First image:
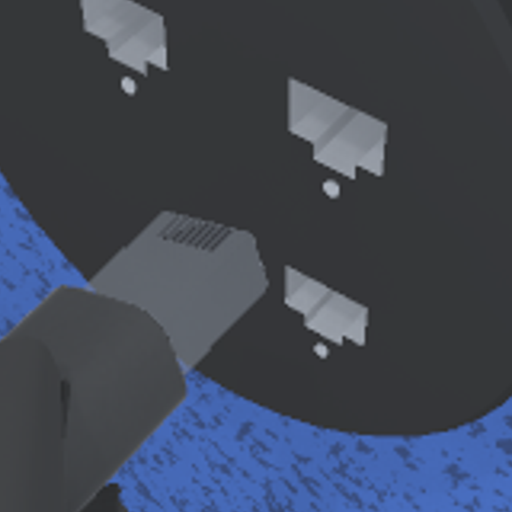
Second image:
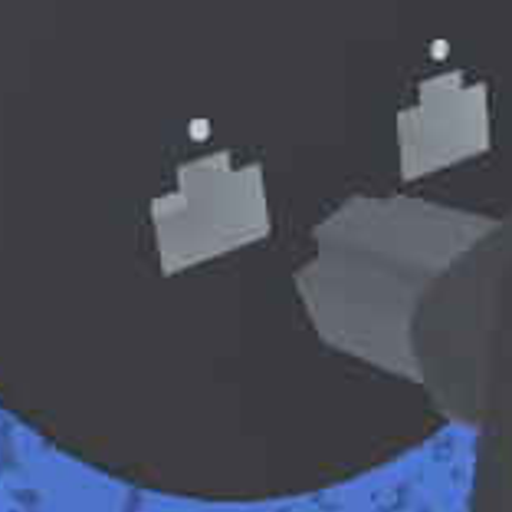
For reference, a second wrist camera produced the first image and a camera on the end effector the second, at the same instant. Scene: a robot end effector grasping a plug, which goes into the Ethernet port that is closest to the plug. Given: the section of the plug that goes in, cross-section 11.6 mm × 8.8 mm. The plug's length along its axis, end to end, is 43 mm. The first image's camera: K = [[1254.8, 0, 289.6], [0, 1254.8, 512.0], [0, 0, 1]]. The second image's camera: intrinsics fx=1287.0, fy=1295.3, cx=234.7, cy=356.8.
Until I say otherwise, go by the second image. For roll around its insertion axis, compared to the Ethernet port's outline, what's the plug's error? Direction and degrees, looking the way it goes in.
Counterclockwise 17°
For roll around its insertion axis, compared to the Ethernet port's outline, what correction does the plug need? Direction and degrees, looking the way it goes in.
Clockwise 17°
